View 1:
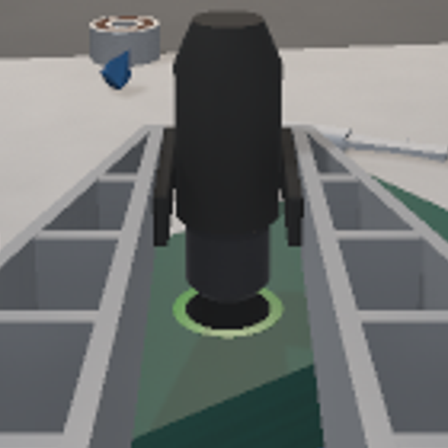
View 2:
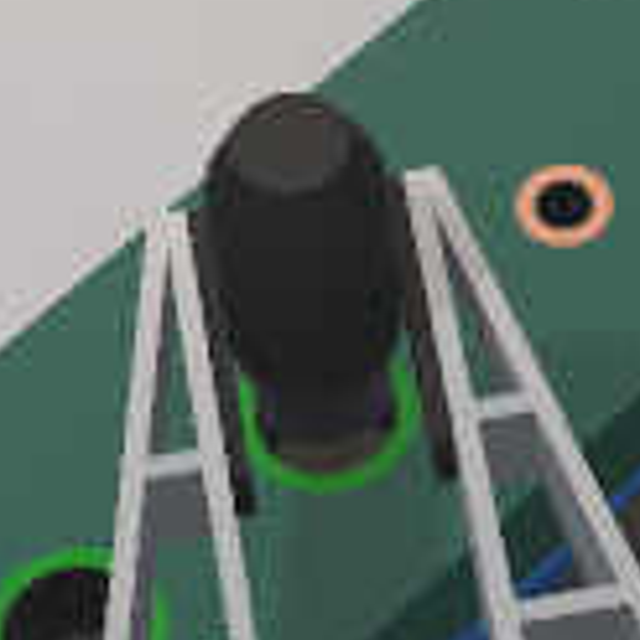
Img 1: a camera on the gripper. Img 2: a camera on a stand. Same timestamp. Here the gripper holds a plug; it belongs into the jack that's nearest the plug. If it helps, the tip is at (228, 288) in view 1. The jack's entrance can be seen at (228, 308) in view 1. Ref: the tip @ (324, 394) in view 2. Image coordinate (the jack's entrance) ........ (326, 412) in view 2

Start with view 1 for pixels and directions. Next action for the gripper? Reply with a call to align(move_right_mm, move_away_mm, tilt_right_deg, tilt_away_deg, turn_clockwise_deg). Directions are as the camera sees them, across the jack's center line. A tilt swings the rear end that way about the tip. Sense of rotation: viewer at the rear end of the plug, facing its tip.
align(0.0, 0.0, 0, 0, 0)
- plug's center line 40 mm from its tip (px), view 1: (228, 59)
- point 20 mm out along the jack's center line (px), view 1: (227, 198)
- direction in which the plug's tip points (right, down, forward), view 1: [0.00, 0.96, 0.27]
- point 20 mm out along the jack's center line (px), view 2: (311, 311)
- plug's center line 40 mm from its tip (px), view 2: (295, 180)
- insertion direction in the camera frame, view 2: [0.01, 0.59, 0.80]
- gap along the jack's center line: 4 mm
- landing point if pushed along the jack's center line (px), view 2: (326, 412)
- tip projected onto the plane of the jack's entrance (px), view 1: (228, 308)
